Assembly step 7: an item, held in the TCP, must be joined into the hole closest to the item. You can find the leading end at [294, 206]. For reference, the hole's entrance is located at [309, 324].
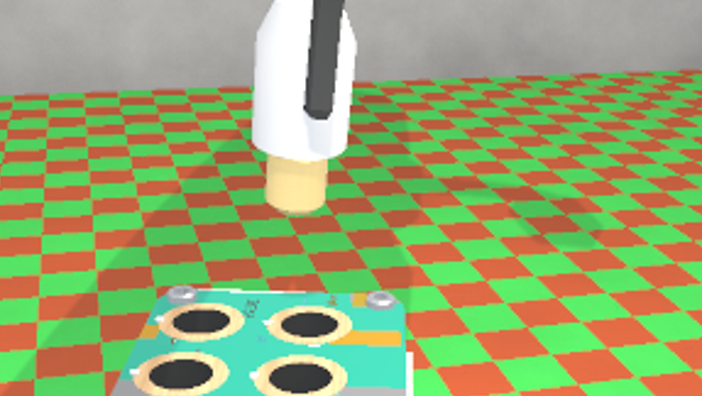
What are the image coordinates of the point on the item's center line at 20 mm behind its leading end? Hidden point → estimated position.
[301, 111]
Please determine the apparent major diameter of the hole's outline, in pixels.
57
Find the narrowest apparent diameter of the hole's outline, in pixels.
25
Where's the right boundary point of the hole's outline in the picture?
[338, 324]
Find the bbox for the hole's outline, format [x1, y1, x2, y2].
[280, 312, 338, 337]
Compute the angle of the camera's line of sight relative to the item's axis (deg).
64
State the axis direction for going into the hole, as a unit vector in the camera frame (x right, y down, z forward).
[-0.03, 0.91, 0.42]
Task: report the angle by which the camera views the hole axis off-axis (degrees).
64
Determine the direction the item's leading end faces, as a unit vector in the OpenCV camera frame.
[-0.11, 0.86, 0.50]
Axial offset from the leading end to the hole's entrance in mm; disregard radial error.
29 mm
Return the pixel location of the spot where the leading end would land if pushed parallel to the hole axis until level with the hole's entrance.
[295, 336]
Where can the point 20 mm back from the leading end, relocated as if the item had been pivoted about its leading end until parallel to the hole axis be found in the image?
[293, 108]
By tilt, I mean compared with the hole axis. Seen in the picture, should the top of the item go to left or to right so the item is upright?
left
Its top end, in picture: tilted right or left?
right
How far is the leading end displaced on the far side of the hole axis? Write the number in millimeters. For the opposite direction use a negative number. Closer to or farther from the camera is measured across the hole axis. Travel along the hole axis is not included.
-6
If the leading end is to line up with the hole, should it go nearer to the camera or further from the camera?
Further
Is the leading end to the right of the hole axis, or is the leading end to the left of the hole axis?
Left
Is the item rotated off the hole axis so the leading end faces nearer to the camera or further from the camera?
Further
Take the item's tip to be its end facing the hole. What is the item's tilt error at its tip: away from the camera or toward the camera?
The tip is off by 6° away from the camera.
